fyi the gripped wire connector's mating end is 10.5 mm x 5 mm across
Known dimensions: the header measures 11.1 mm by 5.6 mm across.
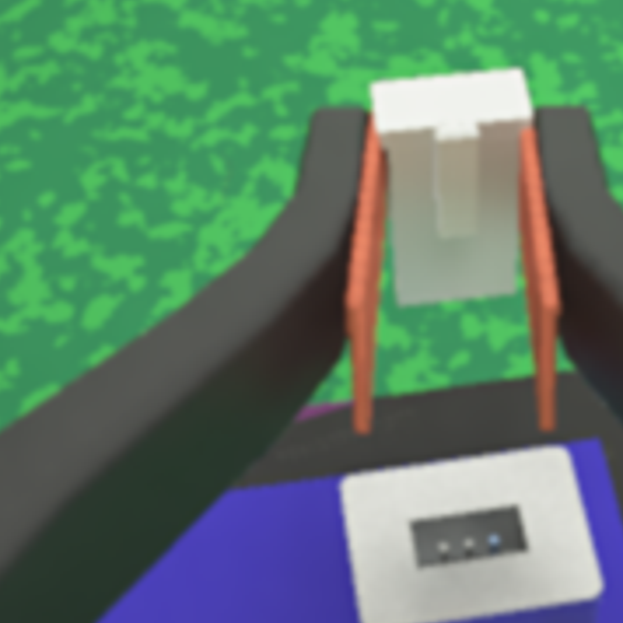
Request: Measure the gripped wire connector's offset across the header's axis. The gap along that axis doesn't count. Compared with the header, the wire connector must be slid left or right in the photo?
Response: Right
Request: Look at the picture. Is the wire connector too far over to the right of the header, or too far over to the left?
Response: left
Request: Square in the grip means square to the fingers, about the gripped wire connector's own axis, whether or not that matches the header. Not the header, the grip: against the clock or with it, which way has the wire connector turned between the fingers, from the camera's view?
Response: against
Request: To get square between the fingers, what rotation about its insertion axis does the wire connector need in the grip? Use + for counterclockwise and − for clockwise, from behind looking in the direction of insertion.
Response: -7°
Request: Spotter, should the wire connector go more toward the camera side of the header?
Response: Yes
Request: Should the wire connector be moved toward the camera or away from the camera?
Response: toward the camera
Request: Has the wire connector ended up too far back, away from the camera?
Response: Yes
